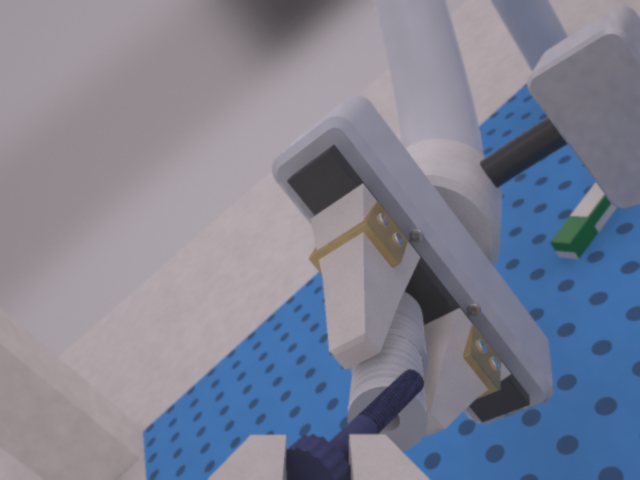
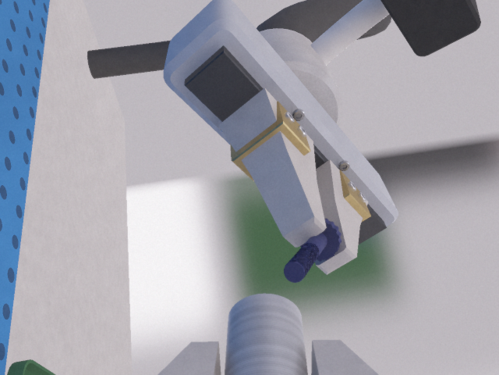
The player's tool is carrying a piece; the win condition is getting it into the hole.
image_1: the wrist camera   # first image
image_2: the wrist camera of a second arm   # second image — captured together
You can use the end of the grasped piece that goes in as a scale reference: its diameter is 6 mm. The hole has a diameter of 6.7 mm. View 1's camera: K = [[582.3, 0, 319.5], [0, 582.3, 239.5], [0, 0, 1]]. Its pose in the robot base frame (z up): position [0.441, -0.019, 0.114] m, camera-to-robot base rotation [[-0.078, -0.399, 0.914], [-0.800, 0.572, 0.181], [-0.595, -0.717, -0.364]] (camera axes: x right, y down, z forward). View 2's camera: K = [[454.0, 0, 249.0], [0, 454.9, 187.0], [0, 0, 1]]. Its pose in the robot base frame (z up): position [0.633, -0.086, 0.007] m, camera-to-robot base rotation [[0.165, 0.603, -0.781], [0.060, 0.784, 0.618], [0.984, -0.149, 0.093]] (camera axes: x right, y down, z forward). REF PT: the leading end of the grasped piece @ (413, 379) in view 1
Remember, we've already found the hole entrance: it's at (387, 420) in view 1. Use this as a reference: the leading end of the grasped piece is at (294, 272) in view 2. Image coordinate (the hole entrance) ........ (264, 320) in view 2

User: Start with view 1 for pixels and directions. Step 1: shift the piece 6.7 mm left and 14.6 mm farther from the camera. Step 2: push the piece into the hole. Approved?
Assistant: Not yet. Swing the piece's rear end 30° right, pivoting on its tip. Then make that move, and push it straight in.
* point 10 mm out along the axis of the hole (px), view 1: (386, 446)
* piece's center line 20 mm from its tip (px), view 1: (369, 423)
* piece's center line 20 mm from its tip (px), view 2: (309, 253)
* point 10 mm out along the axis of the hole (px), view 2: (264, 294)
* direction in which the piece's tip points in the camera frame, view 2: [-0.32, 0.12, -0.94]
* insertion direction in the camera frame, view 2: [-0.01, 0.52, -0.85]
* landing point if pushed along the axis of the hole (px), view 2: (295, 282)
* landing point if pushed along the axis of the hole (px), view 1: (413, 371)

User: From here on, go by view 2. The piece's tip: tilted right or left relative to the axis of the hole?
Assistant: left

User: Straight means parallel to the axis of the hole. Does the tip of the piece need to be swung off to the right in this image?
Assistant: Yes.

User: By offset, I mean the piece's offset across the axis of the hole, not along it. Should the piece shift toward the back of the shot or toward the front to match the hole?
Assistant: Toward the back

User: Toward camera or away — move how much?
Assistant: 13.5 mm away from the camera.

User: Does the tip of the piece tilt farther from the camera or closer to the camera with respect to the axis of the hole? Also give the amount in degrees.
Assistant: 25° closer
